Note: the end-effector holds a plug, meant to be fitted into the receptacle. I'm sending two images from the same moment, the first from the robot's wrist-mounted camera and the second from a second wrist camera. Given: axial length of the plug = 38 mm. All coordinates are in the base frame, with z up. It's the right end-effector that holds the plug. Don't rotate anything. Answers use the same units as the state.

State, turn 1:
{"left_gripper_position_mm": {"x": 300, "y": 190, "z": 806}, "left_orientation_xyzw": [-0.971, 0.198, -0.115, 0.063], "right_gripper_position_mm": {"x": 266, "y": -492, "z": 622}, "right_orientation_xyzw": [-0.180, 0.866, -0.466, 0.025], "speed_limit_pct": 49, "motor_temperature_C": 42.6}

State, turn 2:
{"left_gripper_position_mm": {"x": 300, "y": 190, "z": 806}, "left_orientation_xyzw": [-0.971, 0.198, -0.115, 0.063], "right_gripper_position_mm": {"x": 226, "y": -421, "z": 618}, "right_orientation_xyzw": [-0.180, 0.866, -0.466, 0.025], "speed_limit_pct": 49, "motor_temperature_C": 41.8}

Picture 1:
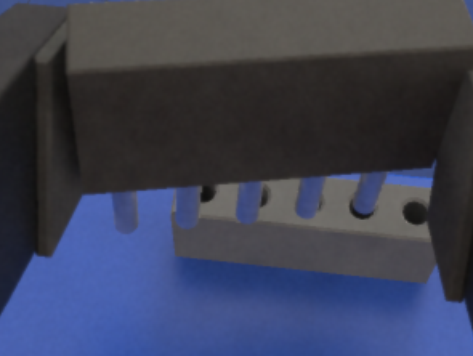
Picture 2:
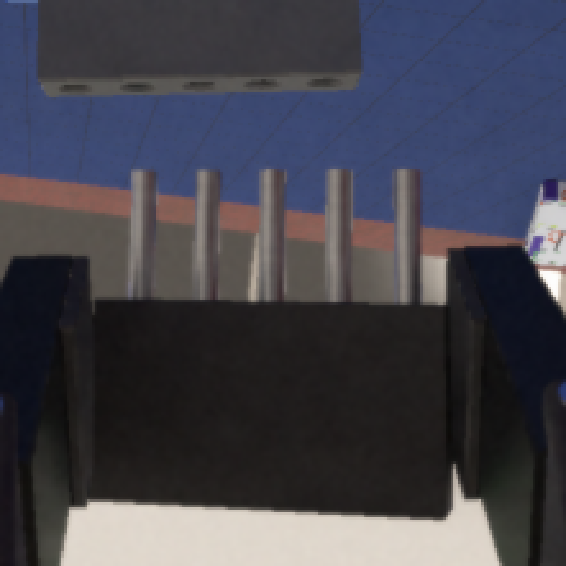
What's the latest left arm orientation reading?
[-0.971, 0.198, -0.115, 0.063]
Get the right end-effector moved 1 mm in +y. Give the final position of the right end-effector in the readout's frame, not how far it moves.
{"x": 226, "y": -420, "z": 618}
